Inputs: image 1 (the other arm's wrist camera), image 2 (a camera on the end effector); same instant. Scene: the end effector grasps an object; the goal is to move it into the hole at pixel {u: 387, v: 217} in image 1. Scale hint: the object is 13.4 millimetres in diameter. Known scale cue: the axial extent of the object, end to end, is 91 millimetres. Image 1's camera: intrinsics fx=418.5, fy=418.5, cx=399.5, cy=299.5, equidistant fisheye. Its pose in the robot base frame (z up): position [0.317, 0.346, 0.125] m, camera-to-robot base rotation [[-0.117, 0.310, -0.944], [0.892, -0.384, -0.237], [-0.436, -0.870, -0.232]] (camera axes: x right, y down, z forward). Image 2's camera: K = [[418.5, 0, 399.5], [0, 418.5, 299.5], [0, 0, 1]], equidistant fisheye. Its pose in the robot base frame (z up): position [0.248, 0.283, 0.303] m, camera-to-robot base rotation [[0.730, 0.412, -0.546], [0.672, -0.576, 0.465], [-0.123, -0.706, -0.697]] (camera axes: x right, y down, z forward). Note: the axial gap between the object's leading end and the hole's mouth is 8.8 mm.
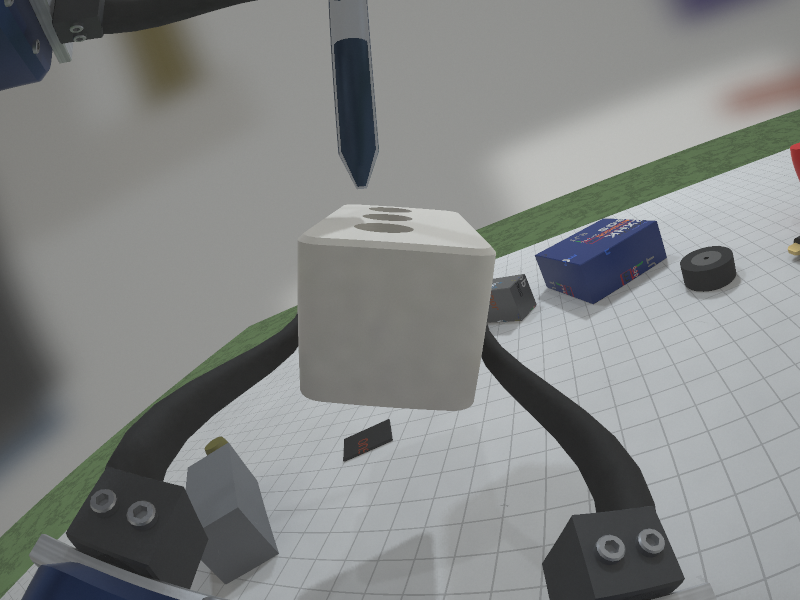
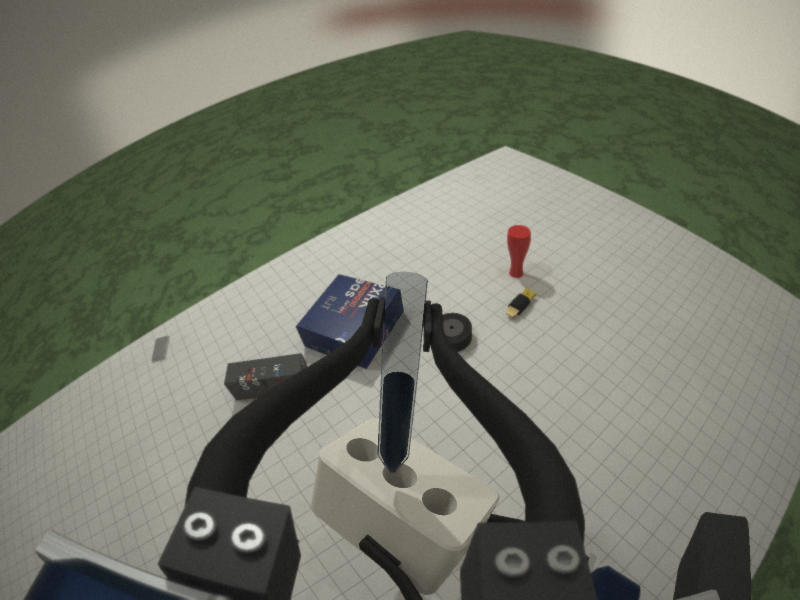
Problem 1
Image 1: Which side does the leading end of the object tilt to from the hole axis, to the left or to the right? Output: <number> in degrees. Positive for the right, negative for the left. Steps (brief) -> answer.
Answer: Leading end at [361, 188]
50 mm back along its center line: [350, 45]
If it were straight, that would be at [371, 40]
The difference has a component of 21.5 px to the left
At about 3.04 px/mm, that's 21.5 / 3.04 = 7.1 mm
Its tail end leans asin(7.1 / 50) = 8° that way, so its leading end points to the right
Answer: 8

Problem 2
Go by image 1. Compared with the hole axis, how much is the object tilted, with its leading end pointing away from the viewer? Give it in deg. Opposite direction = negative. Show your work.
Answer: If it were straight, the object would be seen about 86° from end-on
It's seen about 93° from end-on
Its tail end leans 93 - 86 = 7° away from the viewer, so its leading end points toward the viewer
Answer: -7
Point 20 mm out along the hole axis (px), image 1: [391, 156]
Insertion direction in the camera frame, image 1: [-0.07, 0.95, 0.32]
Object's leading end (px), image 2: [391, 471]
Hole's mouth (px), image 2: [399, 475]
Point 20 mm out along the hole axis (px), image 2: [410, 444]
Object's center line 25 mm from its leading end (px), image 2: [395, 431]
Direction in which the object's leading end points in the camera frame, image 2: [-0.06, 0.90, 0.44]
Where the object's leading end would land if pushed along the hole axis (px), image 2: [387, 484]
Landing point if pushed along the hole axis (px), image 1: [360, 215]
